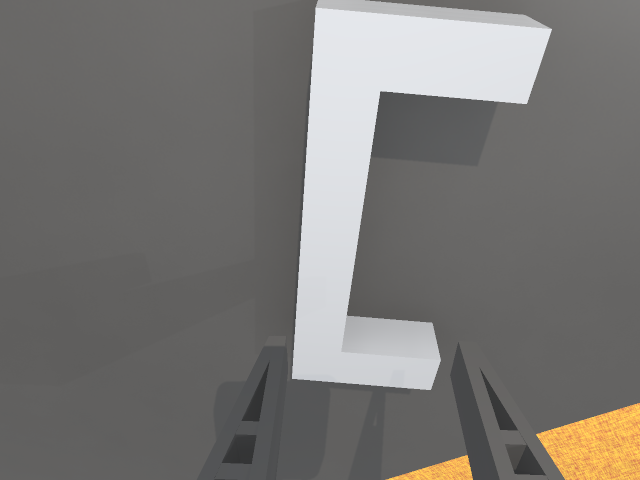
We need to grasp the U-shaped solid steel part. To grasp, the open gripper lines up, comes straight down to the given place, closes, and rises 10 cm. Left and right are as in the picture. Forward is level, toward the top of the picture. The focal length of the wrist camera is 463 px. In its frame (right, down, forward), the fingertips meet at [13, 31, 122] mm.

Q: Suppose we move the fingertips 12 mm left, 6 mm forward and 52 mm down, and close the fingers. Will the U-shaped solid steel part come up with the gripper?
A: Yes.

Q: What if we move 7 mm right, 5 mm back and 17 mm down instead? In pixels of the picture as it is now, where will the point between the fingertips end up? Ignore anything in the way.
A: [388, 323]

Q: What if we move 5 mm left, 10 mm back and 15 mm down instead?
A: [348, 340]
